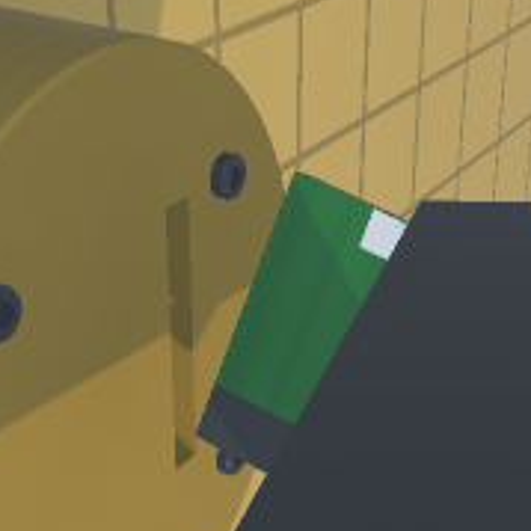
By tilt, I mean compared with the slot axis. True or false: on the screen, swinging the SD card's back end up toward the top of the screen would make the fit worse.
False
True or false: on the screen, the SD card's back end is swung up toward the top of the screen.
False
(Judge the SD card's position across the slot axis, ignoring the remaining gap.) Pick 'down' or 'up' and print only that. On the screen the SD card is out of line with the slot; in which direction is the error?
up
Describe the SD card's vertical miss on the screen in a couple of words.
Too far up
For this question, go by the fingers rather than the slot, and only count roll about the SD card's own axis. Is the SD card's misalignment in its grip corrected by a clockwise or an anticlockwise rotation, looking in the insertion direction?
Anticlockwise
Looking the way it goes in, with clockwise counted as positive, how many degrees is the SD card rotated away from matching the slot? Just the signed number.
+21
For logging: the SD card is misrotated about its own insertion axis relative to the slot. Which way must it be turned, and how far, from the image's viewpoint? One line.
counterclockwise 21 degrees
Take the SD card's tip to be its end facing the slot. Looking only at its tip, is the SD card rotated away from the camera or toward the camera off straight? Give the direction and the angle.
Toward the camera, 2°
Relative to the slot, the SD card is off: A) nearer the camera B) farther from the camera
A
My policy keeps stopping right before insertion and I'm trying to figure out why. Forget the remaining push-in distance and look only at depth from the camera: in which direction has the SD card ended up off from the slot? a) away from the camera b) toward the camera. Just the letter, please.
b
